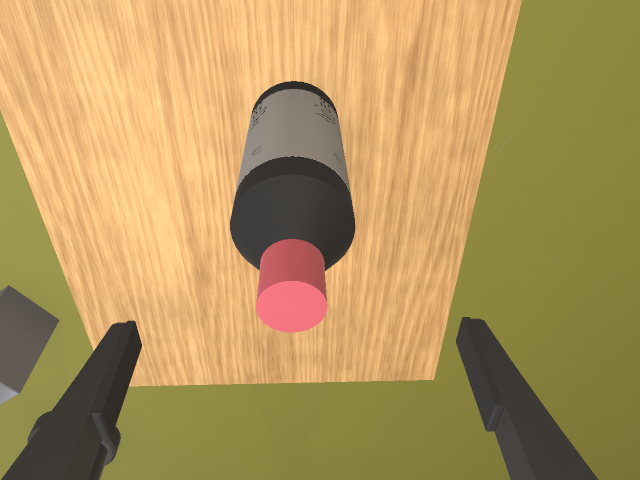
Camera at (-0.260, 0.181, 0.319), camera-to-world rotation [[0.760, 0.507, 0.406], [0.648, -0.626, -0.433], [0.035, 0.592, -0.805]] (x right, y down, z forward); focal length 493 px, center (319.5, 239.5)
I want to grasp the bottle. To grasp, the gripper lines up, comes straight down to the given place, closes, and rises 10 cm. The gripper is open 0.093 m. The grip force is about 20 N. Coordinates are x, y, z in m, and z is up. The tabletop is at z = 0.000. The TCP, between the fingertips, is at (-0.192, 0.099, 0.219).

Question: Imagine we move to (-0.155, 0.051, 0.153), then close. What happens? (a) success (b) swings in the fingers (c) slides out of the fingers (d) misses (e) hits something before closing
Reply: d

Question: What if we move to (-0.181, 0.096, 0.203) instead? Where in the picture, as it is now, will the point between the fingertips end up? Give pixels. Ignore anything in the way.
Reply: (321, 315)

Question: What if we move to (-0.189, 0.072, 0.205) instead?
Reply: (257, 348)

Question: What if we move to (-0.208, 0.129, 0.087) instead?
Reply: (314, 73)

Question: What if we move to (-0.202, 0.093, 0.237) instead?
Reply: (257, 378)

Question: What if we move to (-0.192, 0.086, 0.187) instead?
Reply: (277, 285)

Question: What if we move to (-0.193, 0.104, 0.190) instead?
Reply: (309, 259)

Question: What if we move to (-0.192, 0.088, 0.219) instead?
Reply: (277, 350)
